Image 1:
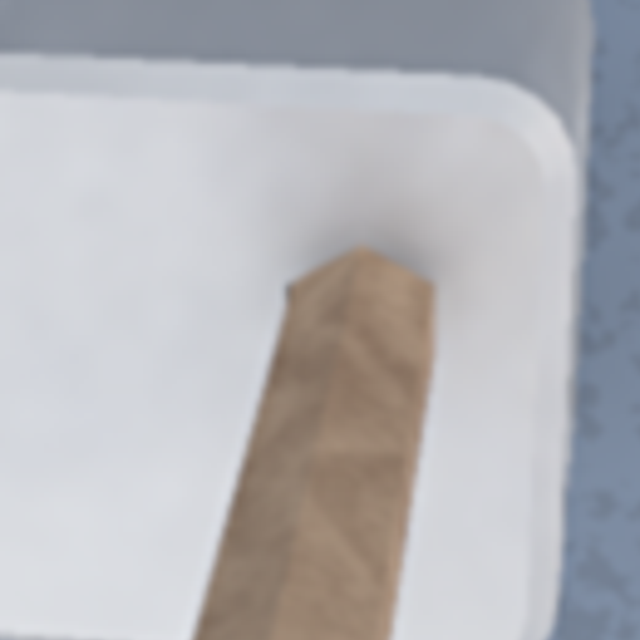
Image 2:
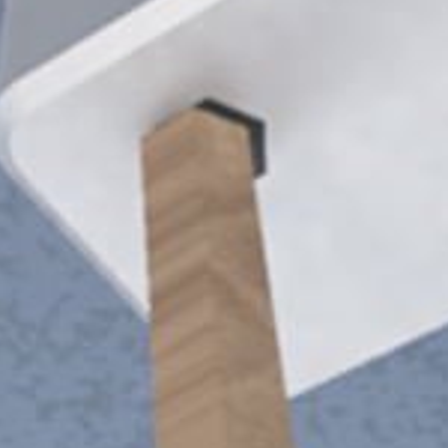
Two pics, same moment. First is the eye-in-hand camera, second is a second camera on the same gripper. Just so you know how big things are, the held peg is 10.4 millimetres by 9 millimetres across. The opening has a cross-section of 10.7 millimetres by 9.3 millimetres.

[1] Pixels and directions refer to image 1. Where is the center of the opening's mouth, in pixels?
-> (356, 328)

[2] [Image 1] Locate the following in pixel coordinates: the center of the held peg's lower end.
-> (364, 316)

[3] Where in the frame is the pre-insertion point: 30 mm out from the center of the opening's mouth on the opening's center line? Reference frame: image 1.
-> (288, 550)

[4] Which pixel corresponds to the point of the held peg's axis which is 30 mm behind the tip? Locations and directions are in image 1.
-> (309, 570)

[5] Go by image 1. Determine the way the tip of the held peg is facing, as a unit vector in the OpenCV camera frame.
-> [0.14, -0.38, 0.91]

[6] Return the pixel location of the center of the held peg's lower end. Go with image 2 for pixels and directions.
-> (195, 157)

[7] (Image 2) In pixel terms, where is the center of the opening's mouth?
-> (211, 150)

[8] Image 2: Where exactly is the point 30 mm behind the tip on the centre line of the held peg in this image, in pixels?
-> (219, 390)

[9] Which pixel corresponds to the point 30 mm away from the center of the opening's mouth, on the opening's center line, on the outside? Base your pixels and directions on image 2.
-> (220, 397)

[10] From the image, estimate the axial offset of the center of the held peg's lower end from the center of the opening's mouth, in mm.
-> 0.8 mm

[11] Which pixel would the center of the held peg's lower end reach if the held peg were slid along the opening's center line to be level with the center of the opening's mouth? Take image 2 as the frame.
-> (195, 152)

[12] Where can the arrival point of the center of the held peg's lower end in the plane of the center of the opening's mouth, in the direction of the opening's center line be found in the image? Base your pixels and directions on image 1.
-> (366, 311)

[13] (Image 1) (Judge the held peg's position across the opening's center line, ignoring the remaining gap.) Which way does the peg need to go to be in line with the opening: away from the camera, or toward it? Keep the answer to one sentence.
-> It needs to go away from the camera.

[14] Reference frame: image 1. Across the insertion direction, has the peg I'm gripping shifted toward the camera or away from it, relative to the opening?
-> It has shifted toward the camera.

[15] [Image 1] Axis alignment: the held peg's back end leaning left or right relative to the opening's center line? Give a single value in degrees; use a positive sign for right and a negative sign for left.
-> 2

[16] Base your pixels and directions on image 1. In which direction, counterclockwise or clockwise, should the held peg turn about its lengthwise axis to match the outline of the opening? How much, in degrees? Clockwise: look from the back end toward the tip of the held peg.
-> Clockwise, 1°

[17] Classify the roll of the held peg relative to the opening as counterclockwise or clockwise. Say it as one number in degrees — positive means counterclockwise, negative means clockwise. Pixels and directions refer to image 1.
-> 1

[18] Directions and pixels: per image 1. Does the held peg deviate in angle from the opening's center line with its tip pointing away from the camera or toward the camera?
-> Toward

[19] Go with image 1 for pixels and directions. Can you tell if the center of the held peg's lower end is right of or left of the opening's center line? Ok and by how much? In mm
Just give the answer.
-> Right, 0.3 mm

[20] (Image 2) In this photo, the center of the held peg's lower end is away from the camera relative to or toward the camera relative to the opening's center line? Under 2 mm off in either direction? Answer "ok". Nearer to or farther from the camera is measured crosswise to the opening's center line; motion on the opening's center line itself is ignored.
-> ok

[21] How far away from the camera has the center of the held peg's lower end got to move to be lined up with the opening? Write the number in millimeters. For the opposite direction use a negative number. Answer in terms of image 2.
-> -0.1

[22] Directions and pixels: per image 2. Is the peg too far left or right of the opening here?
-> left

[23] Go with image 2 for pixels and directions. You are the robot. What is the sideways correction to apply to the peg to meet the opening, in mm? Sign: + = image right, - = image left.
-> +1.4 mm
